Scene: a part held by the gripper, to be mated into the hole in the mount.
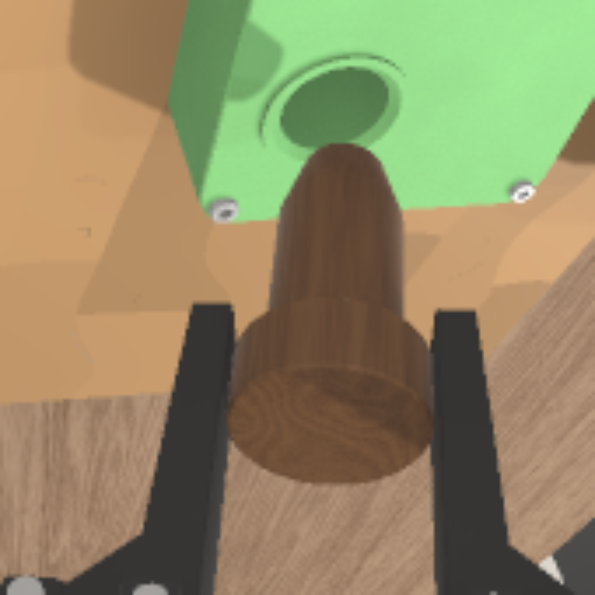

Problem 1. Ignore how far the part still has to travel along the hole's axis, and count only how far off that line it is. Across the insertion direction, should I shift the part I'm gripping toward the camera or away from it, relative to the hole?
I should shift it away from the camera.
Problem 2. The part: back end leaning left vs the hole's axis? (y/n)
Yes
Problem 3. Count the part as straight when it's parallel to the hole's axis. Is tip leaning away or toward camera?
away
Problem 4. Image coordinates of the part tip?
(343, 174)
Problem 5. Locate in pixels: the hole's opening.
(338, 116)
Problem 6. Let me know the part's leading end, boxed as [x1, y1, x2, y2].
[302, 142, 384, 205]
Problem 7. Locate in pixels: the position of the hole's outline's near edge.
(322, 81)
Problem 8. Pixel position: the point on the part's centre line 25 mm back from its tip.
(337, 275)
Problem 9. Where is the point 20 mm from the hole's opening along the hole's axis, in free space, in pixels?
(373, 193)
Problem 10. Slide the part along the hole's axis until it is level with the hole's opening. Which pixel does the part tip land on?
(315, 111)
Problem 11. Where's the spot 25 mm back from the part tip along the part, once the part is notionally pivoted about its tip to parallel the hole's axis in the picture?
(392, 286)
